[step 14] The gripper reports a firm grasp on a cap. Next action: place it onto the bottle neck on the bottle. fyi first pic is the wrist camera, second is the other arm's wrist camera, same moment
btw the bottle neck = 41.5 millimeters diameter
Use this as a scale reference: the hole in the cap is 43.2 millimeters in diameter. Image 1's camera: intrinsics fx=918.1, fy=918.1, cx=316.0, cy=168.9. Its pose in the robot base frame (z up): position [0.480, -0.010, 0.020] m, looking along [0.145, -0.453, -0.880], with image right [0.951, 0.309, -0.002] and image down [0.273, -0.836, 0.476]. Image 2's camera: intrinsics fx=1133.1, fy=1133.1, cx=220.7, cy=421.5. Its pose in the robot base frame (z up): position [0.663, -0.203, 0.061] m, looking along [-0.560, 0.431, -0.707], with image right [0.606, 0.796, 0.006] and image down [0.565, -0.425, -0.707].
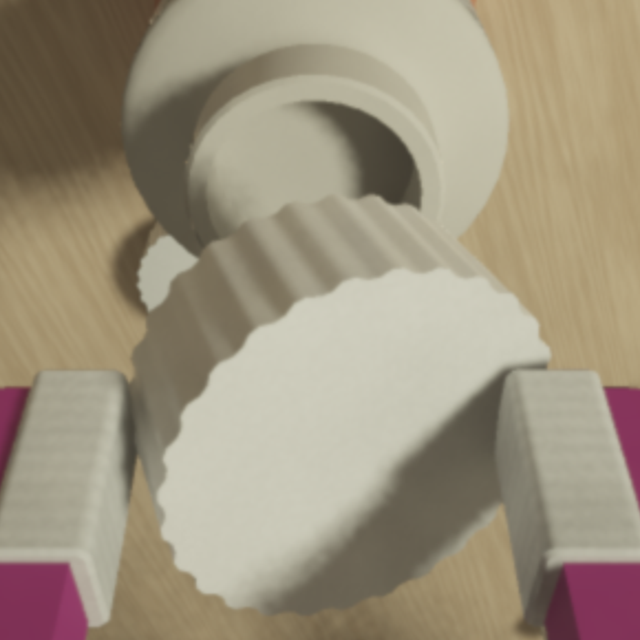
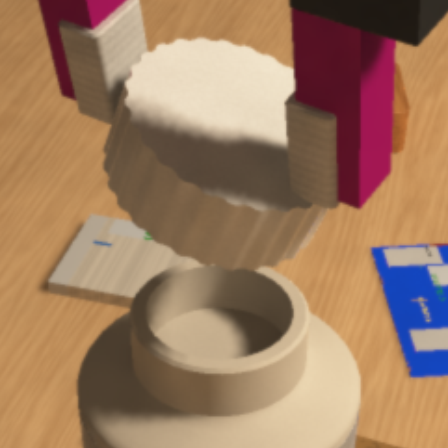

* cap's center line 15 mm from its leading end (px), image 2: (237, 128)
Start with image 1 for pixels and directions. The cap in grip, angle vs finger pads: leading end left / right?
left
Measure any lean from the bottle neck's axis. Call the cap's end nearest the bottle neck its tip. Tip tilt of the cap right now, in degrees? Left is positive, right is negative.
+21°
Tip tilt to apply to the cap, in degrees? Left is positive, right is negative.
-21°
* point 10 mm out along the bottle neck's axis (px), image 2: (219, 275)
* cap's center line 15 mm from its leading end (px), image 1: (362, 442)
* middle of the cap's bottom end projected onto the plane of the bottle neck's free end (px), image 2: (213, 316)
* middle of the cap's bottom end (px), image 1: (314, 363)
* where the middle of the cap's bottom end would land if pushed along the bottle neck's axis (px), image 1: (315, 214)
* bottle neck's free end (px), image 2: (219, 310)
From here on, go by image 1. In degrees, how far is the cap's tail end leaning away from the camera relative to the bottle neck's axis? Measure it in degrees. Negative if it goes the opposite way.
-3
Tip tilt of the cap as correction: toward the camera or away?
As correction, the tip should be tilted 3° toward the camera.
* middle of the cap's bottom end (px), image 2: (213, 182)
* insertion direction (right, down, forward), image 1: [0.00, -0.48, 0.88]
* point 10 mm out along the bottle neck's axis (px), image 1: (314, 232)
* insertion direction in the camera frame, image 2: [-0.01, 0.71, 0.71]
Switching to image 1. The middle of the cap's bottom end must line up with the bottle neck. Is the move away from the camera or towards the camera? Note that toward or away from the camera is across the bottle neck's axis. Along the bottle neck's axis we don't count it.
towards
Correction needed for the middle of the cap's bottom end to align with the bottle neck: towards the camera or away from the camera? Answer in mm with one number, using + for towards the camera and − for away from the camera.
+3
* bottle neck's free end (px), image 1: (314, 198)
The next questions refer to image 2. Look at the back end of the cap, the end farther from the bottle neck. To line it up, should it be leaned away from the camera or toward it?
Away
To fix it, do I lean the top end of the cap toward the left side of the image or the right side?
Left side
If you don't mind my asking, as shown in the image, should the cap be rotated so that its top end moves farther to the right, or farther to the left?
Its top end should move 19° farther to the left.
